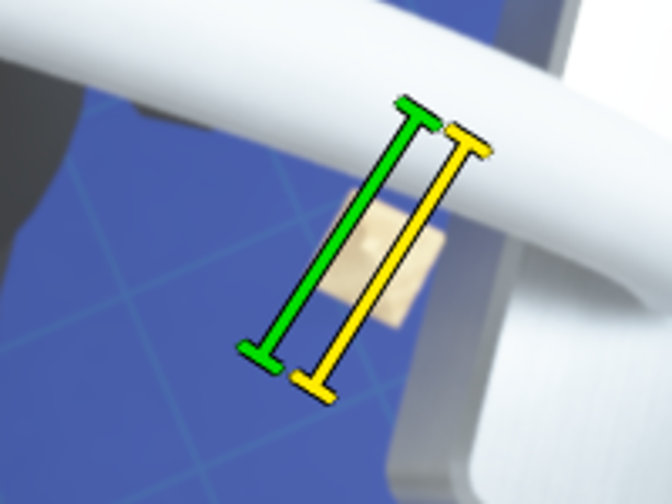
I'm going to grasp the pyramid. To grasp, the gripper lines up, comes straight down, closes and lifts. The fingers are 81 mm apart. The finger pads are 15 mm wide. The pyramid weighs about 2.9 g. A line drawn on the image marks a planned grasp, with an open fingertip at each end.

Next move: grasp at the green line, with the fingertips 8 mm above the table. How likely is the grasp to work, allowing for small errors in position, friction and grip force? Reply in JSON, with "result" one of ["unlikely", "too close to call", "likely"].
{"result": "unlikely"}
